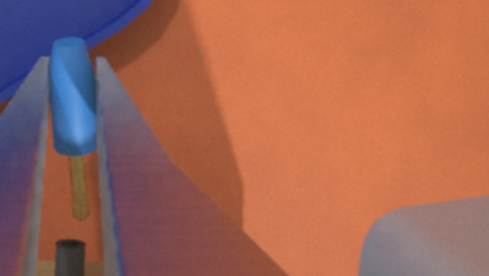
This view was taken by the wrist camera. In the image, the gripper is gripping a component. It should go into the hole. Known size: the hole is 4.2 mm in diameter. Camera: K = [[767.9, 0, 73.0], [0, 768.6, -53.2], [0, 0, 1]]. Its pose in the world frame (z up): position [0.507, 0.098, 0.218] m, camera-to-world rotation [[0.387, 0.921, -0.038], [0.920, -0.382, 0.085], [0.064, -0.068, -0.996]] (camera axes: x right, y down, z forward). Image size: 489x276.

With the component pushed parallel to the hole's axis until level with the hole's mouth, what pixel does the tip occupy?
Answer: [80, 248]

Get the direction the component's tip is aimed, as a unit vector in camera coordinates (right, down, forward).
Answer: [0.07, 0.98, 0.19]

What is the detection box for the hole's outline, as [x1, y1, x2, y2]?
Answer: [61, 241, 79, 246]

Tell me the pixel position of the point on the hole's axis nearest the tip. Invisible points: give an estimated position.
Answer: [71, 213]

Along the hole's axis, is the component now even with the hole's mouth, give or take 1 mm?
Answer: no

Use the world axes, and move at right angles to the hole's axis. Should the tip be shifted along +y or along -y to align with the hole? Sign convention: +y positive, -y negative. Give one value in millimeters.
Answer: -1.9

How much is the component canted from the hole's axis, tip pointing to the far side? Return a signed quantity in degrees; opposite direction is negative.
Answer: 15

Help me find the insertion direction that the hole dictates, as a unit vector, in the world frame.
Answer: [0.91, -0.42, 0.00]

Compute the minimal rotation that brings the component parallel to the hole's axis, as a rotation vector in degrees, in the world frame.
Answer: [-6, -13, -7]

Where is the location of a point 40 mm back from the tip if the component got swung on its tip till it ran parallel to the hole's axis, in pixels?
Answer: [88, 45]

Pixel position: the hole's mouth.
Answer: [70, 243]

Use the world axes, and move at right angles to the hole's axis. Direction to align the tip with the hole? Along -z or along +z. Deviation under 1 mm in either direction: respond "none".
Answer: -z

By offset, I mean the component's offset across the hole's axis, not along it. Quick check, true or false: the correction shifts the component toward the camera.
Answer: False

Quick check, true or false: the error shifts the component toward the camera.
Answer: True

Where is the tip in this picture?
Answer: [81, 217]

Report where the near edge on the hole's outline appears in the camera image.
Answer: [70, 246]

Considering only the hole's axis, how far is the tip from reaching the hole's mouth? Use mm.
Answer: 7.1 mm

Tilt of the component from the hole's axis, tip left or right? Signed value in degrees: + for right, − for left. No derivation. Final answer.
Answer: 6

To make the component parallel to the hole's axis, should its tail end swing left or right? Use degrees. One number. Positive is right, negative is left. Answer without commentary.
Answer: 6
